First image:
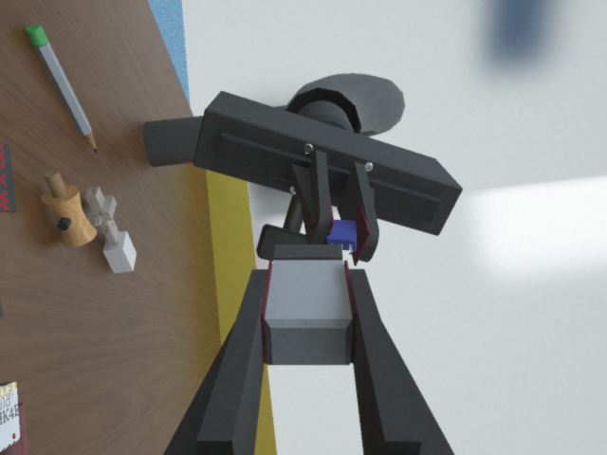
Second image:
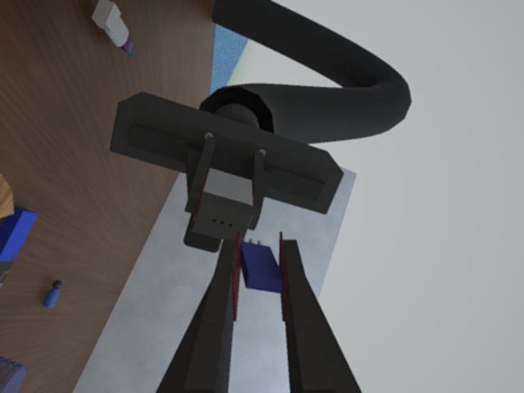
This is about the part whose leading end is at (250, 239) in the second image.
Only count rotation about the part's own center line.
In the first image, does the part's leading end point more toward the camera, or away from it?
Toward
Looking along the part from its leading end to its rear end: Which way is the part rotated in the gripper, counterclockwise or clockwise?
Counterclockwise
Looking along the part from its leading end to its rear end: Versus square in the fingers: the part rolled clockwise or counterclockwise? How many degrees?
Counterclockwise, 15°
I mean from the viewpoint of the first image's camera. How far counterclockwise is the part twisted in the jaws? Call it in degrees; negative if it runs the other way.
15
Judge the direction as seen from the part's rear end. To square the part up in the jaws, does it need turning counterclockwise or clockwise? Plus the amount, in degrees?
Counterclockwise, 15°
